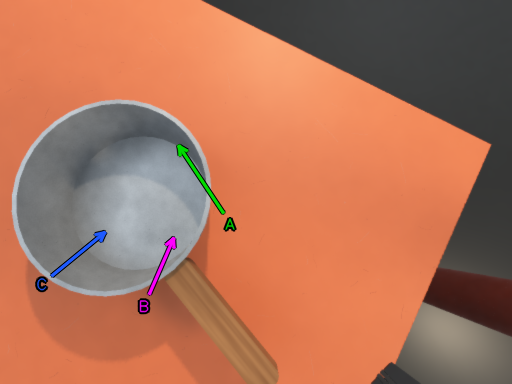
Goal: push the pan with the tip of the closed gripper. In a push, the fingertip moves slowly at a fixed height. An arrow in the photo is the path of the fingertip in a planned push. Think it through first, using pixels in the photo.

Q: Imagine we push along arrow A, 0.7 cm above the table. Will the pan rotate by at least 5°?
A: Center of mass: (136, 204)
Path: (223, 212) to (179, 146)
Looking along the push, its line passes 5.9 cm right of the center of mass.
Pushing on the right turns it counterclockwise.
Answer: Yes
